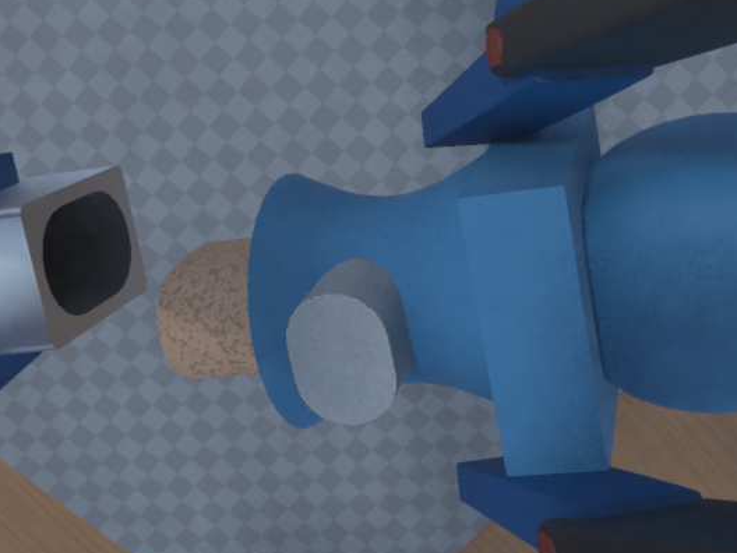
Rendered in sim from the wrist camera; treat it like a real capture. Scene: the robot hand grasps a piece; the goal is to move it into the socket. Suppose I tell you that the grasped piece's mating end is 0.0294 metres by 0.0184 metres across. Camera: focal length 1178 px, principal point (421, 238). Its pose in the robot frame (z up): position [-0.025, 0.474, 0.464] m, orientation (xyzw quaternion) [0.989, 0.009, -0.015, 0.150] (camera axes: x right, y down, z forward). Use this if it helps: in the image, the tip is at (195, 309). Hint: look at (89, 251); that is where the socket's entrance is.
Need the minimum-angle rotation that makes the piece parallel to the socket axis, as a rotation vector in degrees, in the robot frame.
[0, 0, 0]
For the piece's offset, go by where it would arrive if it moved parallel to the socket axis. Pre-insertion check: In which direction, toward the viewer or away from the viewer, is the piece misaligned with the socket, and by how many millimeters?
Toward the viewer, 4.2 mm
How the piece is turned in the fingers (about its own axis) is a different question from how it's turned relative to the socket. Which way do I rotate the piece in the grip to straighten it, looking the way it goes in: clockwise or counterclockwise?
clockwise
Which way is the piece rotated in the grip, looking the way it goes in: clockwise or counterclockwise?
counterclockwise
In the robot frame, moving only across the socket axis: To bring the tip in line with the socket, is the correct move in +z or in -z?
-z
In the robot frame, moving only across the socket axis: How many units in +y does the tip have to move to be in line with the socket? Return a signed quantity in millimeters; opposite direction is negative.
10.0
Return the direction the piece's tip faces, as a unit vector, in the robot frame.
[-0.97, -0.19, -0.17]
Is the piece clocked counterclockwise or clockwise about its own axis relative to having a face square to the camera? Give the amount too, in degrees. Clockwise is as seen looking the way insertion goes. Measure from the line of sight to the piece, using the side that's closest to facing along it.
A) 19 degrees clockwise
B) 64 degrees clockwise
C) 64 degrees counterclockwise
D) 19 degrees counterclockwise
D
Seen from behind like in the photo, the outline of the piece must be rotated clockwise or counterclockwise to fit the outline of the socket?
clockwise
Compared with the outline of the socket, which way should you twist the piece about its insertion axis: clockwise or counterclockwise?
Twist it clockwise.
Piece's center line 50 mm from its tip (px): (491, 278)
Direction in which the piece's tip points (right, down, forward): [-0.96, 0.11, 0.25]
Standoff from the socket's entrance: 20.5 mm
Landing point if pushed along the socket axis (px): (84, 321)
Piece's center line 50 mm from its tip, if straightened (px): (491, 278)
